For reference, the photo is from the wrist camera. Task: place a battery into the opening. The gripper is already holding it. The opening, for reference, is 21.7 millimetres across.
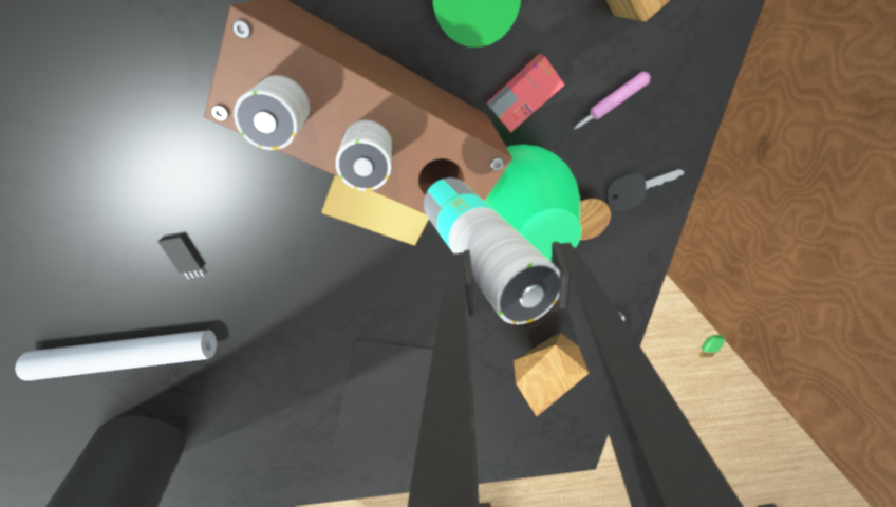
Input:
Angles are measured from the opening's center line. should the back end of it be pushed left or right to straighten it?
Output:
left
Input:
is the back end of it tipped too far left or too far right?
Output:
right
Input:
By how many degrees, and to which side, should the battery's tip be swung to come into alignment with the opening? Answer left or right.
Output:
14.6 degrees, right
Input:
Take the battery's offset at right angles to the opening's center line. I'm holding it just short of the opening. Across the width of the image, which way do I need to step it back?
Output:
To the left.
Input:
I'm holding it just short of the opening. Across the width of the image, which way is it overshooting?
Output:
To the right.
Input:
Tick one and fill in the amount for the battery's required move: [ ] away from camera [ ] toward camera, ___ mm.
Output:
Away from camera, 1.1 mm
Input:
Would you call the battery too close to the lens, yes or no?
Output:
Yes
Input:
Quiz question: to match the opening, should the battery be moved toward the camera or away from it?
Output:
Away from it
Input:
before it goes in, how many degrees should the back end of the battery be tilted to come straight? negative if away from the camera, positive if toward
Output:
-1.9°
